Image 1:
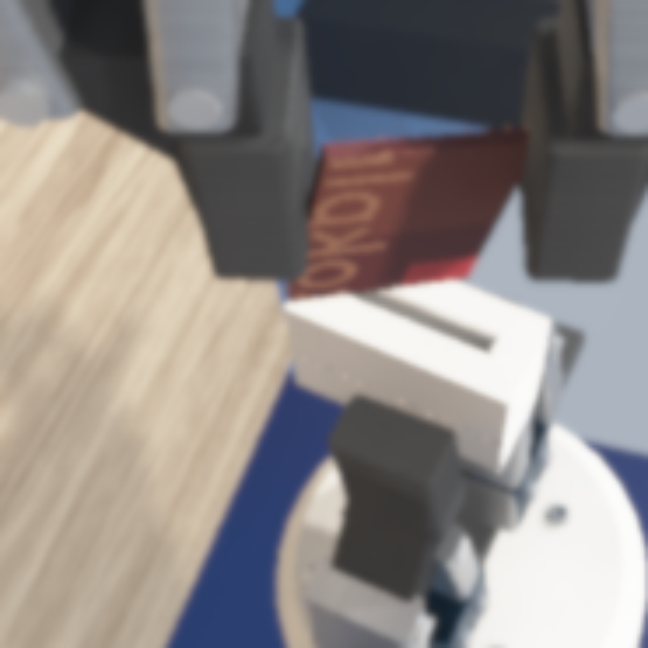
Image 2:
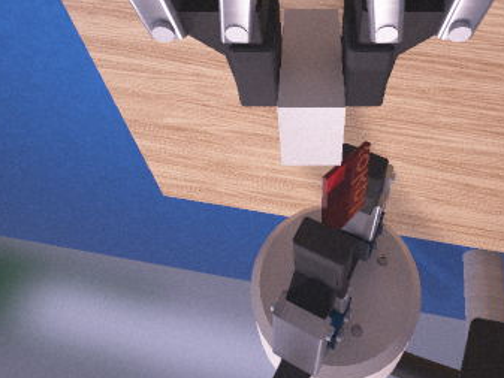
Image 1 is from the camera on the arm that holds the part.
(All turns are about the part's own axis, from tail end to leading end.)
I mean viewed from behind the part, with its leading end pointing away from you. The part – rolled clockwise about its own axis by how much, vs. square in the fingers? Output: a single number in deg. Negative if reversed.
-15.1
